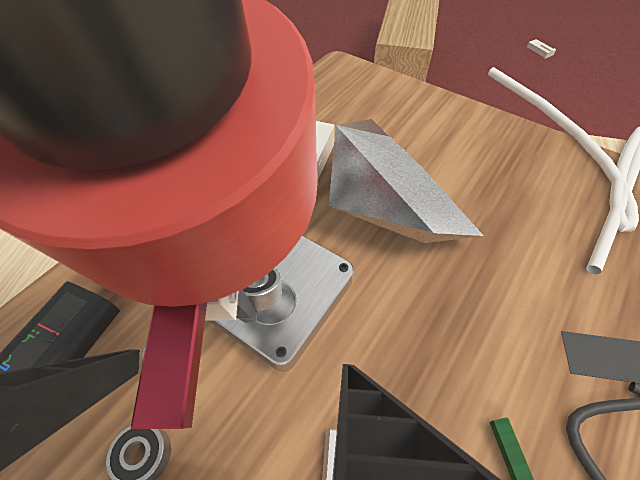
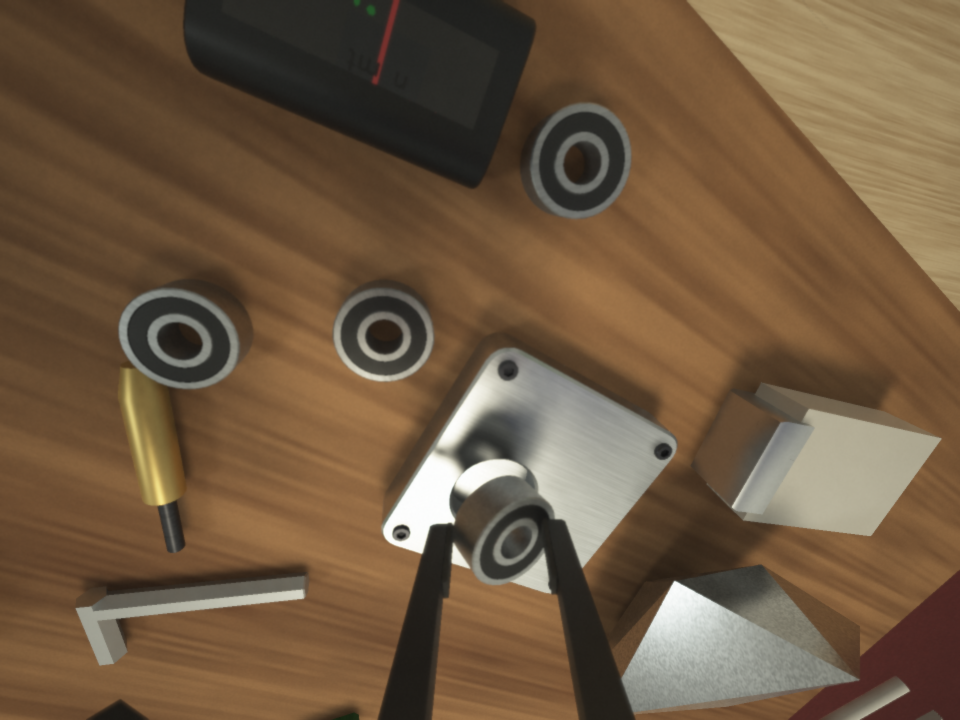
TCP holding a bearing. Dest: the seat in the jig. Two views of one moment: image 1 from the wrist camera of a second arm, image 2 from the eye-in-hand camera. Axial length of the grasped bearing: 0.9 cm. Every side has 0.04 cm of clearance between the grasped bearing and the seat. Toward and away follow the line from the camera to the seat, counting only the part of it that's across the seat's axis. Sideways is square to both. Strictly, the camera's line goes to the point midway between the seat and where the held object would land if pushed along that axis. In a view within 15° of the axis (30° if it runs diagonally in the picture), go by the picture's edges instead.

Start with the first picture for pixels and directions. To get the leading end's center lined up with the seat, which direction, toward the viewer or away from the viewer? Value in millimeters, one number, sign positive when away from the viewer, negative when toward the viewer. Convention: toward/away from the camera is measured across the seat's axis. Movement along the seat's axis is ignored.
+0.5
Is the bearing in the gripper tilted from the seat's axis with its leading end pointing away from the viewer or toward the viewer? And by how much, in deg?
Toward, 20°
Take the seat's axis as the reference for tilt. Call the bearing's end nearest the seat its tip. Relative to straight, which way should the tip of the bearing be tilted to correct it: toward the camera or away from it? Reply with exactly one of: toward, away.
away
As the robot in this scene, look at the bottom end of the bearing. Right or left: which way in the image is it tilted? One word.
left
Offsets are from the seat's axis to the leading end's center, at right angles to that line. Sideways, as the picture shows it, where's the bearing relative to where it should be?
Too far left
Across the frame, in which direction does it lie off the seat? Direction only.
left
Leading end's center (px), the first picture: (257, 294)
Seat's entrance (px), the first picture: (271, 300)
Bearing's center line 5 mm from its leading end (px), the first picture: (256, 285)
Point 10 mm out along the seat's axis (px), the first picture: (268, 291)
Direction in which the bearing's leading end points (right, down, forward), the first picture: [0.02, 0.83, 0.56]
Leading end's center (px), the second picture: (494, 516)
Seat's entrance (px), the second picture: (494, 497)
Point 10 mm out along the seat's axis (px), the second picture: (502, 524)
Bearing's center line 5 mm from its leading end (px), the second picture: (505, 529)
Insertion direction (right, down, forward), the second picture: [-0.17, -0.37, 0.91]
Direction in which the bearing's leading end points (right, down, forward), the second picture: [-0.52, -0.31, 0.80]
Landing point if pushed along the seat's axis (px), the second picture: (485, 484)
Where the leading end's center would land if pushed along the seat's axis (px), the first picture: (261, 305)
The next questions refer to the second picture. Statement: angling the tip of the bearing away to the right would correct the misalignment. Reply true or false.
true
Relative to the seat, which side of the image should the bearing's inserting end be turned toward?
Right
